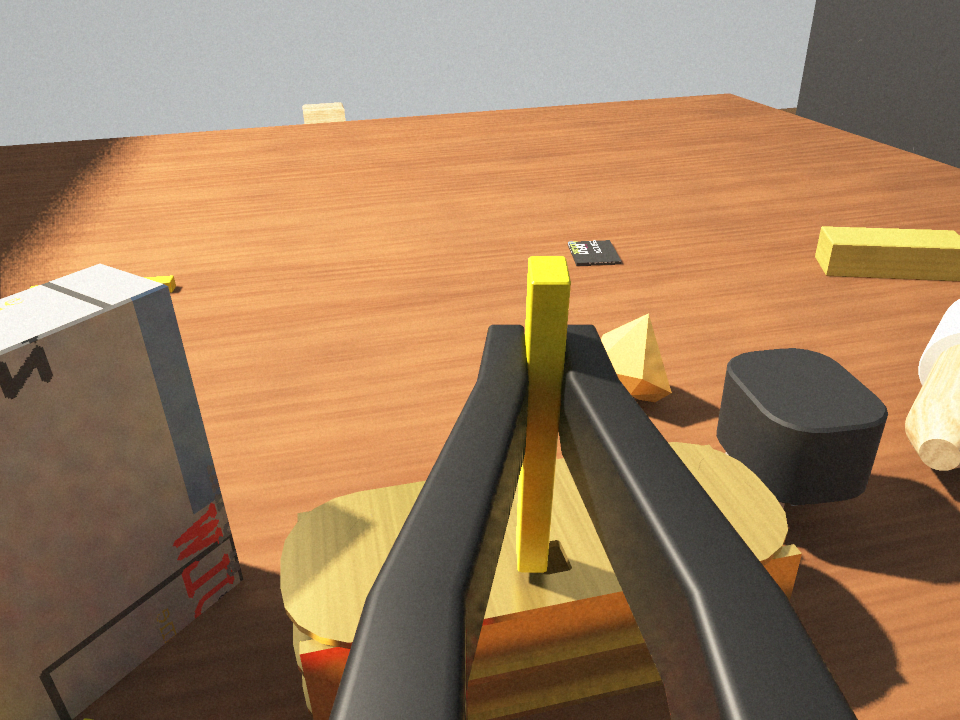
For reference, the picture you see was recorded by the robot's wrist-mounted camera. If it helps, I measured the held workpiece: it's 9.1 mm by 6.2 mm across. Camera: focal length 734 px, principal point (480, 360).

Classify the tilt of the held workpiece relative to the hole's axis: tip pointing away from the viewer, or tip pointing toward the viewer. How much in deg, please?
6° away

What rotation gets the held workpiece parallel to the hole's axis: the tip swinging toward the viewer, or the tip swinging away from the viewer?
toward

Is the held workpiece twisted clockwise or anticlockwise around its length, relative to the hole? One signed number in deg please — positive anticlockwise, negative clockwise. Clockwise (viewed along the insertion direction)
-13

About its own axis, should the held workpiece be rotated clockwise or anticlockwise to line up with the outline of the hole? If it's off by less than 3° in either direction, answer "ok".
anticlockwise

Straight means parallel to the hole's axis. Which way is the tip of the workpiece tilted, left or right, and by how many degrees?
Left, 2 degrees

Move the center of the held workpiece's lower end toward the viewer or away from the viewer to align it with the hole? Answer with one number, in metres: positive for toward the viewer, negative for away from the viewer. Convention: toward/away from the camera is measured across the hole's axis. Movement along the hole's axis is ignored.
-0.003

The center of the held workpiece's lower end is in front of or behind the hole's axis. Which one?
in front

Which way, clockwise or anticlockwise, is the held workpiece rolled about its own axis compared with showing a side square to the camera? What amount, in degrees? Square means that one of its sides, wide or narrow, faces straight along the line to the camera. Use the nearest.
6° anticlockwise
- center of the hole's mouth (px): (551, 556)
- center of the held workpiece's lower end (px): (531, 555)
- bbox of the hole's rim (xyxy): [530, 539, 573, 575]
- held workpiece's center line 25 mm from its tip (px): (536, 471)
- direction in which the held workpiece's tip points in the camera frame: [0.00, 0.81, 0.59]
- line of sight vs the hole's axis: 45°
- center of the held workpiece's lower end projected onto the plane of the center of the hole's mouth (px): (531, 565)
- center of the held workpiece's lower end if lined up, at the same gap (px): (551, 547)
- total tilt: 7°
